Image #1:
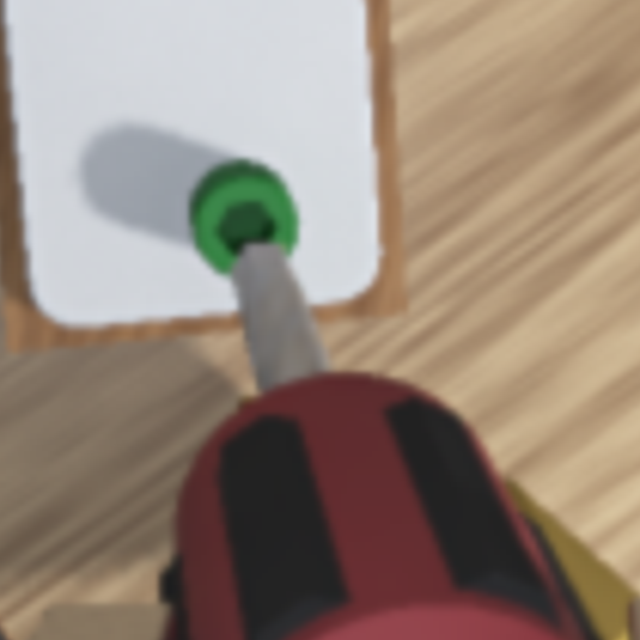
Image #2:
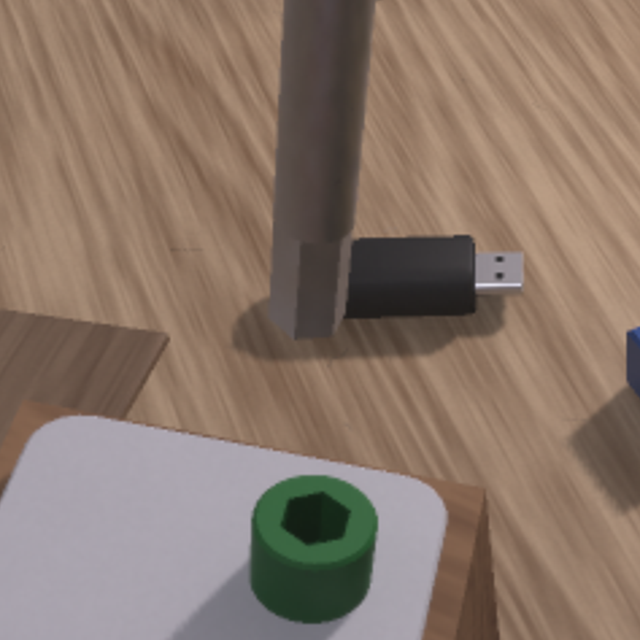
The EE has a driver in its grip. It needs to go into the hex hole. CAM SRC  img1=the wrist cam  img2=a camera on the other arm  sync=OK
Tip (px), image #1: (262, 271)
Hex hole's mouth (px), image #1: (246, 229)
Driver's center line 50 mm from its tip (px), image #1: (320, 462)
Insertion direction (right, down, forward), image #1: [-0.18, -0.20, 0.96]
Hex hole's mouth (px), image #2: (315, 518)
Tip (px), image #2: (307, 318)
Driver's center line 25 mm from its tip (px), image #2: (327, 40)
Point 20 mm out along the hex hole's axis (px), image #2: (330, 351)
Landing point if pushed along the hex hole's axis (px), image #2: (292, 515)
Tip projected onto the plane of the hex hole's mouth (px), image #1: (244, 210)
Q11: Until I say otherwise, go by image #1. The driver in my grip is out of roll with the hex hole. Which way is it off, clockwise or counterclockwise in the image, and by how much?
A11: Clockwise, by 7°.
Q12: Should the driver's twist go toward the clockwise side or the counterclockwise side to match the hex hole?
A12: counterclockwise
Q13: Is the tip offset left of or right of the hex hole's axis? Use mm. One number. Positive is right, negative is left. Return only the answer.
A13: -0.2
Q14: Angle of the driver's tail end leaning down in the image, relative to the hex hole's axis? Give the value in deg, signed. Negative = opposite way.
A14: 0
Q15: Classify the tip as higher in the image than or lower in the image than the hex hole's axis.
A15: Higher
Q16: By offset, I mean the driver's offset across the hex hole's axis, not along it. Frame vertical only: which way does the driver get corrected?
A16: Toward the bottom
